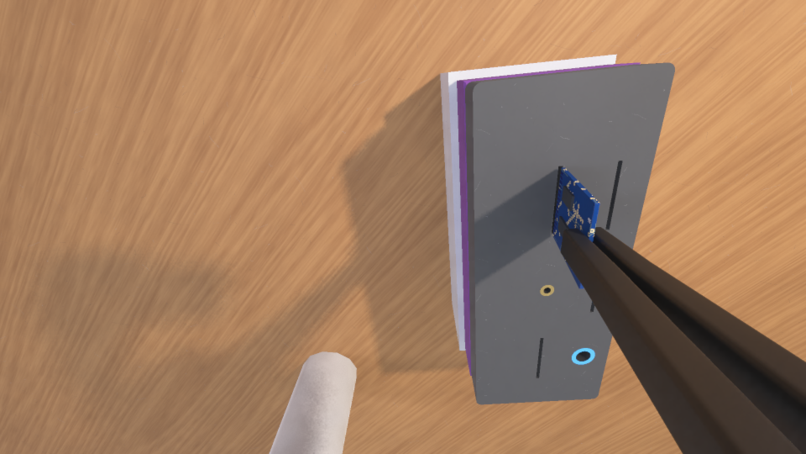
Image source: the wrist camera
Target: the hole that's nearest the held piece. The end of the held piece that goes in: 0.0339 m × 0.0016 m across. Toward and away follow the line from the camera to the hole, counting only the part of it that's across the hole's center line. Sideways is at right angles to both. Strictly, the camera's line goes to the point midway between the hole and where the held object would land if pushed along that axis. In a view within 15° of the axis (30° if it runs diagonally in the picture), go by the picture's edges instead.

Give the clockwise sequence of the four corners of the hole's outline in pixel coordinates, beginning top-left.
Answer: (558, 166), (562, 165), (555, 233), (551, 234)

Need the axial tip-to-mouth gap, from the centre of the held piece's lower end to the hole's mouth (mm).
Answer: 2.0

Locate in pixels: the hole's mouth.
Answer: (556, 201)

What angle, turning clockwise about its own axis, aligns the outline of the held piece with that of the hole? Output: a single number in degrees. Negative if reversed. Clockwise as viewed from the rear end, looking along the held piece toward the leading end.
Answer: -1

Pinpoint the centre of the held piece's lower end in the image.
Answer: (558, 203)

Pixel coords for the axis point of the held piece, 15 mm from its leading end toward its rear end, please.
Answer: (567, 216)

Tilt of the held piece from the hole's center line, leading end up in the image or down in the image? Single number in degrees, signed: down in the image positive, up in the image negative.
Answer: -6

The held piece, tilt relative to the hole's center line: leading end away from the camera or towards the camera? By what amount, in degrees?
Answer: 7° away

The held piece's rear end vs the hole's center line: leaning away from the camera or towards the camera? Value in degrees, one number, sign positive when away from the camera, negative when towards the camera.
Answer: -7

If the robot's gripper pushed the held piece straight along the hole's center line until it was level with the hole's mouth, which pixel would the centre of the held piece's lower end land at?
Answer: (556, 201)

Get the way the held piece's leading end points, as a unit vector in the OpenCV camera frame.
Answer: [0.17, -0.43, 0.89]

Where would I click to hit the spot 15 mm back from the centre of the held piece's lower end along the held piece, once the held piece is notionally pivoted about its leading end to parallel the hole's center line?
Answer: (573, 216)

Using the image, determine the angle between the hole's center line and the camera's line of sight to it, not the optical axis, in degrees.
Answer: 32

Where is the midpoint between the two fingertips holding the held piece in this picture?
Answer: (581, 240)
